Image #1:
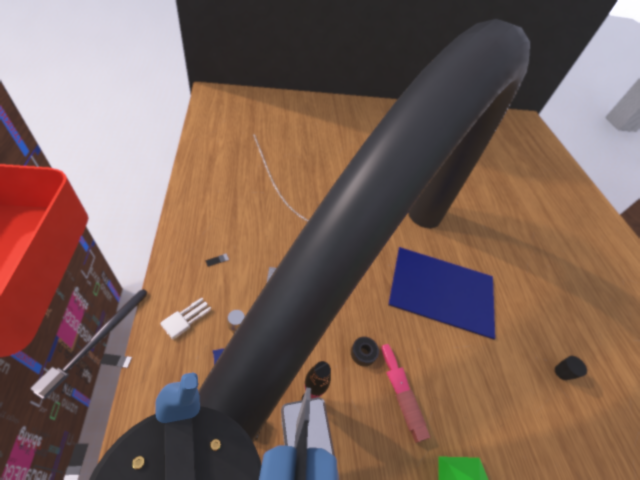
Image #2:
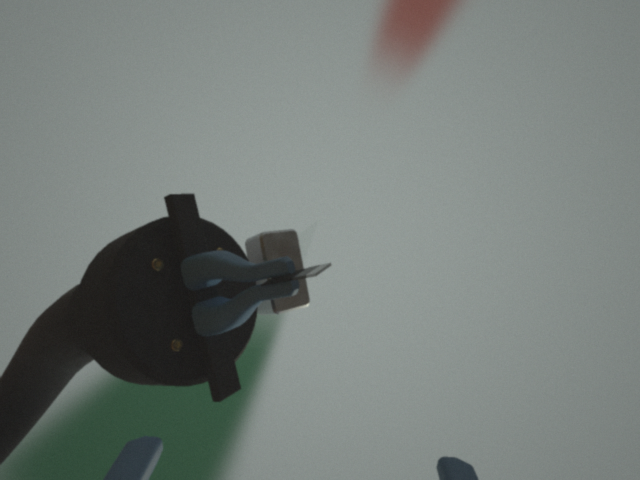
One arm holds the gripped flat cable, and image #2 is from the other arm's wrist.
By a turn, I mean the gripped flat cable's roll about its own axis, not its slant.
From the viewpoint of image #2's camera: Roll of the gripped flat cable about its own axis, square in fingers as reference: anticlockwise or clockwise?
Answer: anticlockwise
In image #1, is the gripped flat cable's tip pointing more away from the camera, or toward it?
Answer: away
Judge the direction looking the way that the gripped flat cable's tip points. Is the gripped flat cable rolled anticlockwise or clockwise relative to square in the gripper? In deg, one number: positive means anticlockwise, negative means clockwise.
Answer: -10.6
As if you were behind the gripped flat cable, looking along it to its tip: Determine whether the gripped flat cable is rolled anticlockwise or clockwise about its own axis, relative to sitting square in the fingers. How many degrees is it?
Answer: clockwise, 10.6°
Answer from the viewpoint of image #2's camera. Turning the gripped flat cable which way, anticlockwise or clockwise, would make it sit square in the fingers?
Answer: clockwise
